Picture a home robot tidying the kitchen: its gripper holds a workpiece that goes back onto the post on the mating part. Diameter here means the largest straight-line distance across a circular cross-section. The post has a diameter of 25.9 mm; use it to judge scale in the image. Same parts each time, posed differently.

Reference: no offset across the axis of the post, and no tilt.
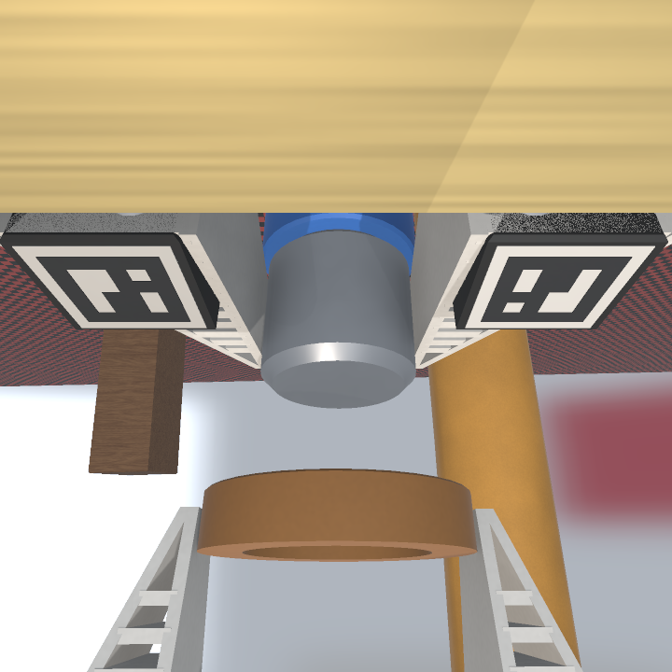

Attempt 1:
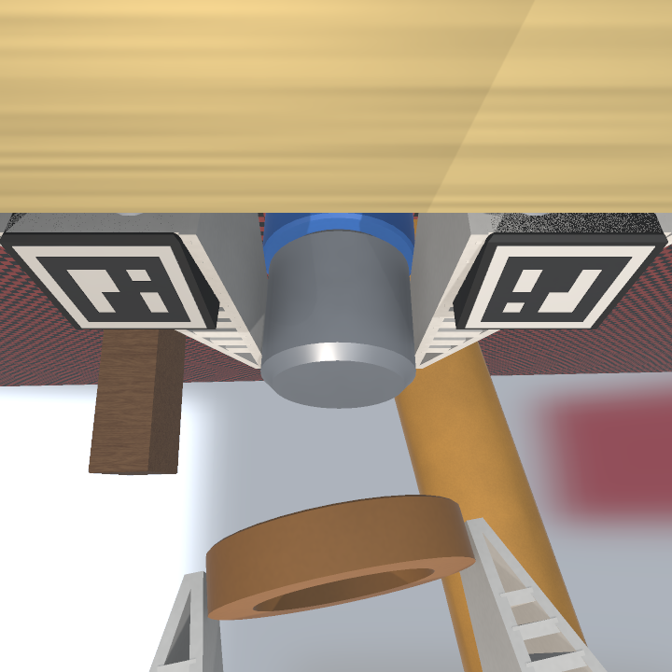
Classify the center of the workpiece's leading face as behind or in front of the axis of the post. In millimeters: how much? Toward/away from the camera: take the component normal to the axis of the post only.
5.3 mm behind
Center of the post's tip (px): [338, 387]

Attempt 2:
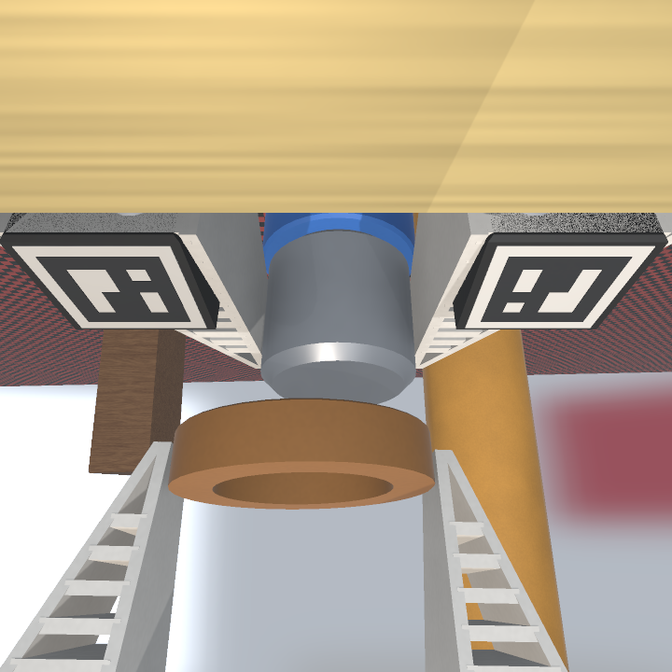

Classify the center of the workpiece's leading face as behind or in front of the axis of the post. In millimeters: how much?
0.1 mm in front
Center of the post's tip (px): [338, 387]

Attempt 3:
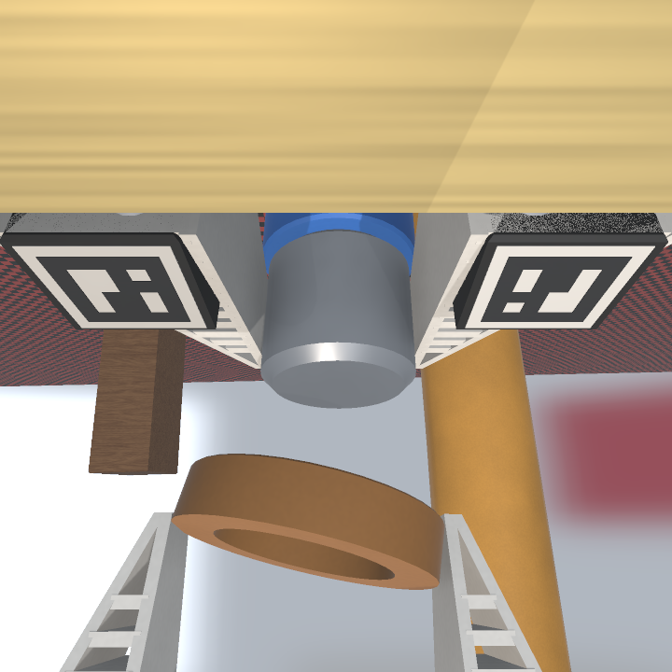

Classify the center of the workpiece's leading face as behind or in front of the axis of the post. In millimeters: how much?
2.2 mm behind
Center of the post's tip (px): [338, 387]

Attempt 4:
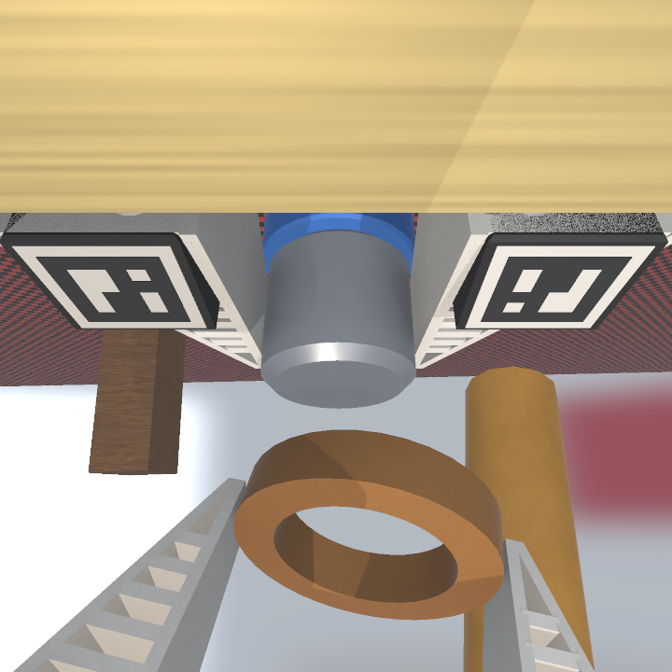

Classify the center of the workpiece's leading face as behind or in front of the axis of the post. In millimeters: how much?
4.3 mm behind
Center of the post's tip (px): [338, 387]

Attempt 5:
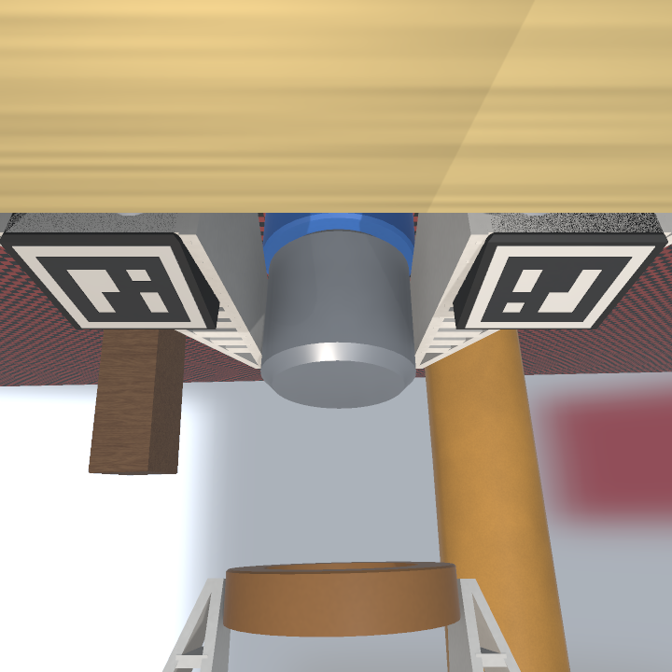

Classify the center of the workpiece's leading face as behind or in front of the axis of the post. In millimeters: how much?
18.2 mm behind
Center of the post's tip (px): [338, 387]

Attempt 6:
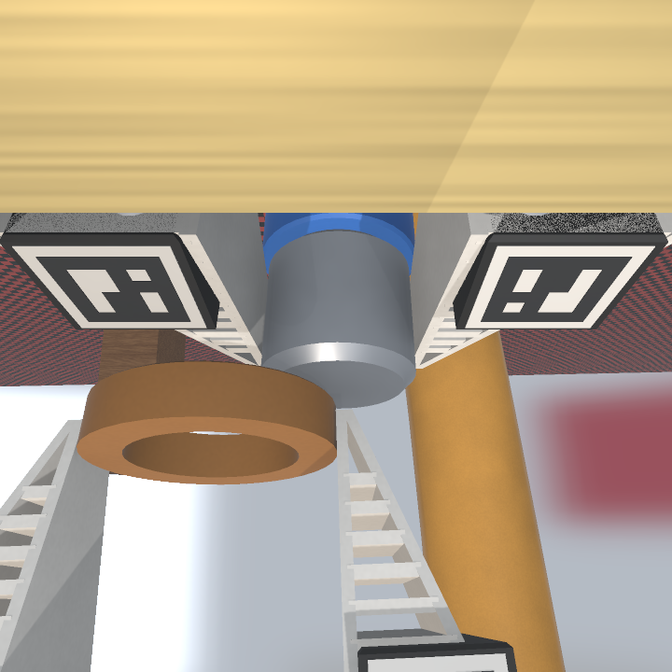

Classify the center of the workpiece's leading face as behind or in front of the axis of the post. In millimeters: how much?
4.0 mm behind
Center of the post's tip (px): [338, 387]

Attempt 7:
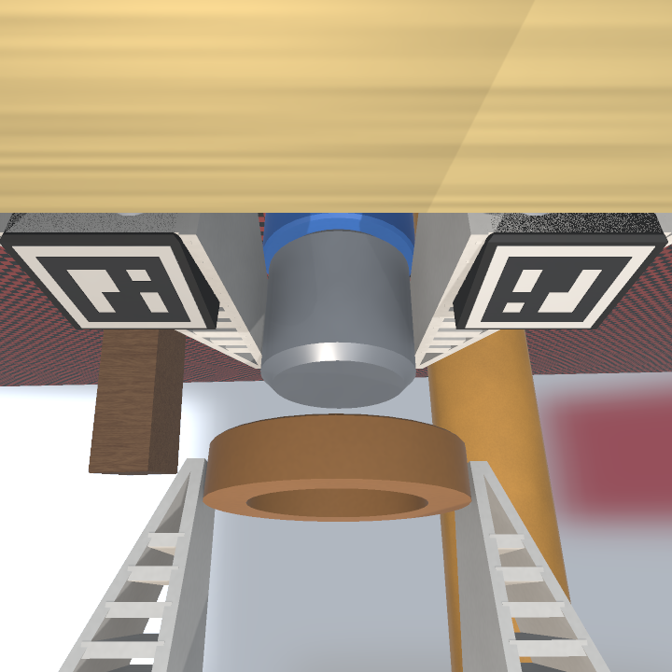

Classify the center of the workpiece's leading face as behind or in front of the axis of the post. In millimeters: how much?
0.1 mm in front
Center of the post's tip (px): [338, 387]
